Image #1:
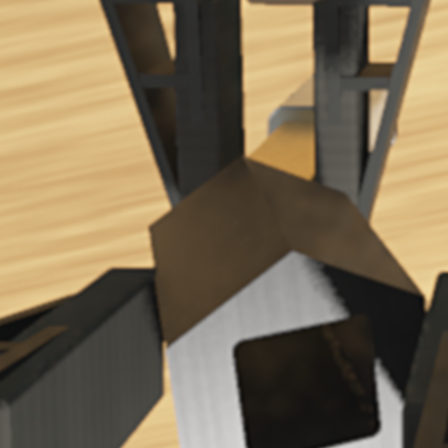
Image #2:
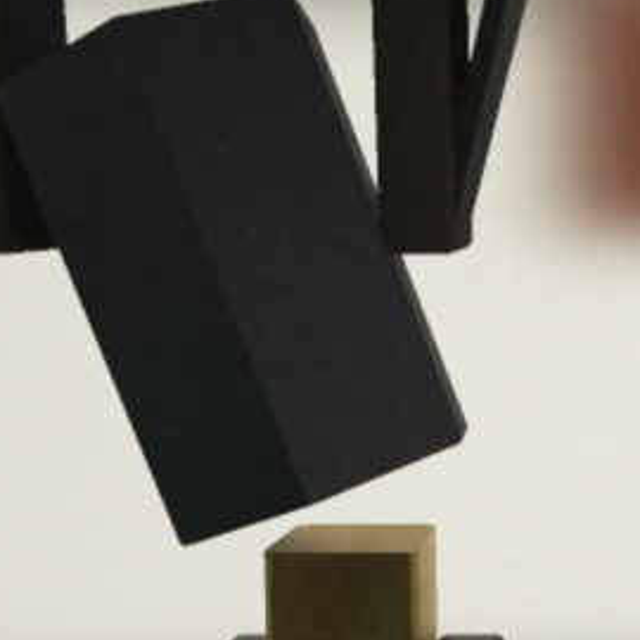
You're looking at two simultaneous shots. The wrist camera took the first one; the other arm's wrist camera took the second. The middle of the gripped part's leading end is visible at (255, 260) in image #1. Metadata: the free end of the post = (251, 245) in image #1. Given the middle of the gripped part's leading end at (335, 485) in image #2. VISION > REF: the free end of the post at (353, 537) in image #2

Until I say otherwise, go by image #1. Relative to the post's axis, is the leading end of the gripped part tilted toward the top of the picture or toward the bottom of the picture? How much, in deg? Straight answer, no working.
1 degree up
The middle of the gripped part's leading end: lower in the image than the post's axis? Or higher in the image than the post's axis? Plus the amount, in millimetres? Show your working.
Leading end at (255, 260), post at (251, 245)
Gap along the axis ≈ 4.5 mm
Pushed straight on, it lands at (263, 249)
Its miss has a component of 3.6 px toward the bottom of the picture
Scale that way ≈ 7.3 px/mm
Offset = 3.6 / 7.3 = 0.5 mm
=> 0.5 mm lower
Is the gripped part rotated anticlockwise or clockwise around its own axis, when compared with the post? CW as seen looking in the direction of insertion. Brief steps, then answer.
Across its leading end, its midline runs from (155, 279) to (350, 242)
Matched to the post, that would run from (154, 270) to (350, 250)
So it's rolled about 5° anticlockwise
=> anticlockwise
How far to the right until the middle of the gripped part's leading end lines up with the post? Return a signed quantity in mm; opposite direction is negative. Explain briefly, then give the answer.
Leading end at (255, 260), post at (251, 245)
Gap along the axis ≈ 4.5 mm
Pushed straight on, it lands at (263, 249)
Its miss has a component of 12.2 px to the right
Scale that way ≈ 7.67 px/mm
Offset = 12.2 / 7.67 = 1.6 mm
=> -1.6
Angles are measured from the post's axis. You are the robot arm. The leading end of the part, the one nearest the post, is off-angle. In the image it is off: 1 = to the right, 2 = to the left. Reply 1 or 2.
2
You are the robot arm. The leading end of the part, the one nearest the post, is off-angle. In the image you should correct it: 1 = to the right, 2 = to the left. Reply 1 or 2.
1
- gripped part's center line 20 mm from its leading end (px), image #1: (279, 318)
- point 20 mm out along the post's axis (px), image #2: (348, 305)
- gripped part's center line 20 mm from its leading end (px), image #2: (248, 267)
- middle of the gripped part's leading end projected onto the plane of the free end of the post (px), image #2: (336, 536)
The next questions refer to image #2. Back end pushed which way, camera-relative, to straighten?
Toward the camera.
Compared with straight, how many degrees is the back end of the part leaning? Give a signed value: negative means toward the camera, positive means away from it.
+5°
